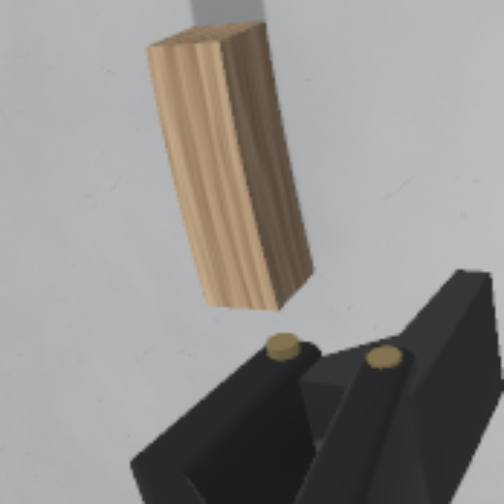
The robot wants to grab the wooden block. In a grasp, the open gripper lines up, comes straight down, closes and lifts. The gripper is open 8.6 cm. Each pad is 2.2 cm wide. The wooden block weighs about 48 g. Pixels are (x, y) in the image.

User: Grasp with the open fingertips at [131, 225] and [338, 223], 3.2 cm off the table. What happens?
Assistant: The fingers miss it, and close on air.
